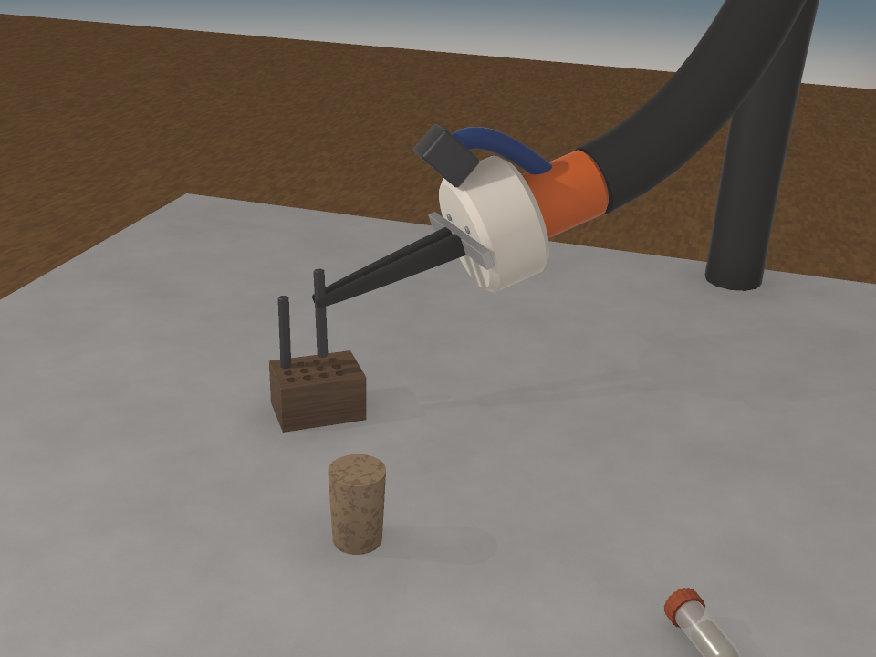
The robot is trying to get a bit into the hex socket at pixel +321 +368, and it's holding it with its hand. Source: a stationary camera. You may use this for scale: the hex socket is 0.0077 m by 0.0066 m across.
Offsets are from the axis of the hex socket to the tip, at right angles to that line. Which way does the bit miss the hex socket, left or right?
right
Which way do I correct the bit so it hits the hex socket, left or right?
left
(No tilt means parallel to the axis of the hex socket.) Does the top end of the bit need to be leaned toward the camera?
Yes
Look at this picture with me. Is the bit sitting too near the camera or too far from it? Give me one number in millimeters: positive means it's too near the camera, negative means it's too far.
+4.6 mm
